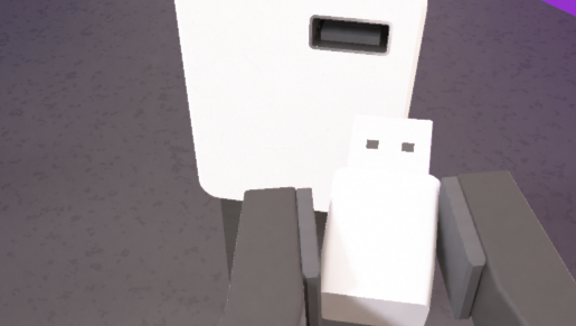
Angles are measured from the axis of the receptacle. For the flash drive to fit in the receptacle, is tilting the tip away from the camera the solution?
Yes
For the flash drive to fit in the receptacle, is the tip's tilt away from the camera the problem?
No
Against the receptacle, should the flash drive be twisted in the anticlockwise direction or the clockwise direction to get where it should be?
clockwise
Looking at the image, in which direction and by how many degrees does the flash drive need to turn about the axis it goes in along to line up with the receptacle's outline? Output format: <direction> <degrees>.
clockwise 2
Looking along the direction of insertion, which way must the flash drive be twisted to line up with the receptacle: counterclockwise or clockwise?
clockwise
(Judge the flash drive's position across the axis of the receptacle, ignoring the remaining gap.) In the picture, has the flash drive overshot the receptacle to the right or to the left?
It has overshot to the right.
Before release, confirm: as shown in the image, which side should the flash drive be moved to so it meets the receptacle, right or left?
Left
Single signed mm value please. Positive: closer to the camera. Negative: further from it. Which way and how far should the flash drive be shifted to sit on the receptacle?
8.3
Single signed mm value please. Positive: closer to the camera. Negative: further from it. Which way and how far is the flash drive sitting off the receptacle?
-8.3
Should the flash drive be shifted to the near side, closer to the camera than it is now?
Yes
